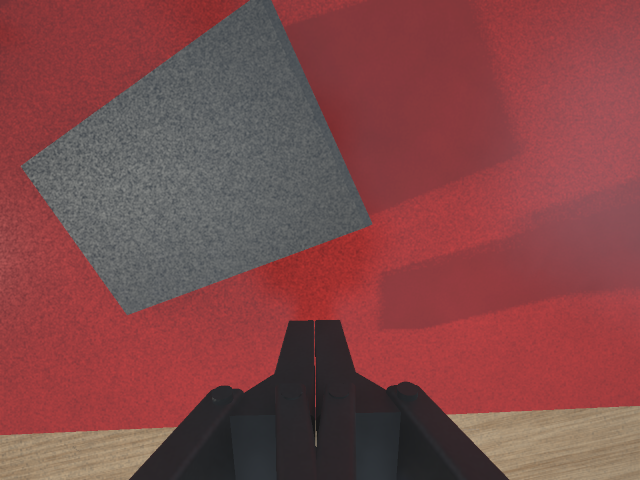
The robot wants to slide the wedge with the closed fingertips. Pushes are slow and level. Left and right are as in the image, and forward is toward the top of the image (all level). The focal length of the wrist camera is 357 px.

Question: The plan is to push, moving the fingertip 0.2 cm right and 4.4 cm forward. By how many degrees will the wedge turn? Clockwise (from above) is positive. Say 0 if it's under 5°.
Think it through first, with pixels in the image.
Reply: The push goes from (314, 351) to (319, 219).
In the image, it goes mostly up.
The center of mass is at (222, 171). Projected to the push's height, it's at (215, 173).
The push's line passes right of the center of mass.
Pushing up, right of the center of mass, turns it counterclockwise.
Answer: -17

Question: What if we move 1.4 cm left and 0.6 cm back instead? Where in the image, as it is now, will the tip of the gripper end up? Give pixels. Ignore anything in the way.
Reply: (272, 368)

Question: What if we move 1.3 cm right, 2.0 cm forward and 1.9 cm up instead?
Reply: (365, 327)
